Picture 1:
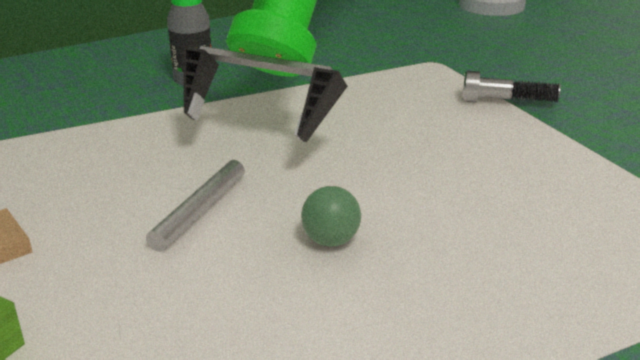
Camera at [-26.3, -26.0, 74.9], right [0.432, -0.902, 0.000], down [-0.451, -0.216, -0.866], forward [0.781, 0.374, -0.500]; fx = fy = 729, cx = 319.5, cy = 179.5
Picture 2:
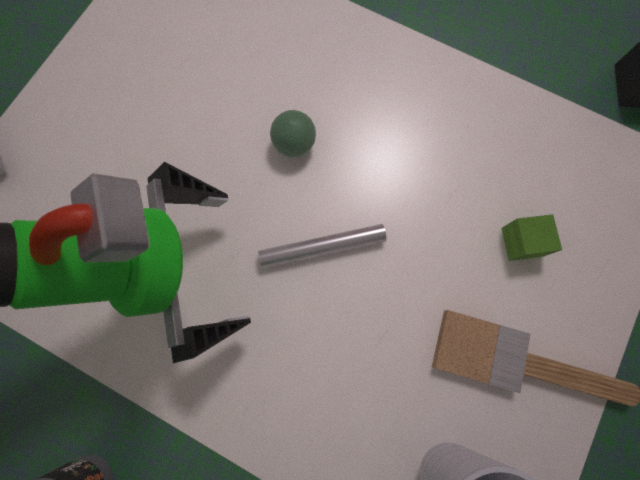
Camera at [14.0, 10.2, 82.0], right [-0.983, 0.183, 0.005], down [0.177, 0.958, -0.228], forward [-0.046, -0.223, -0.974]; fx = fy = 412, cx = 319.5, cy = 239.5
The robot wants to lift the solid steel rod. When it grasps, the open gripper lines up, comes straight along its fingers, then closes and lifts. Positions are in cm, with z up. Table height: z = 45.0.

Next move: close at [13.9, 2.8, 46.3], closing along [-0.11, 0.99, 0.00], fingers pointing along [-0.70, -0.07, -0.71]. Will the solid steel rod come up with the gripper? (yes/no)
yes
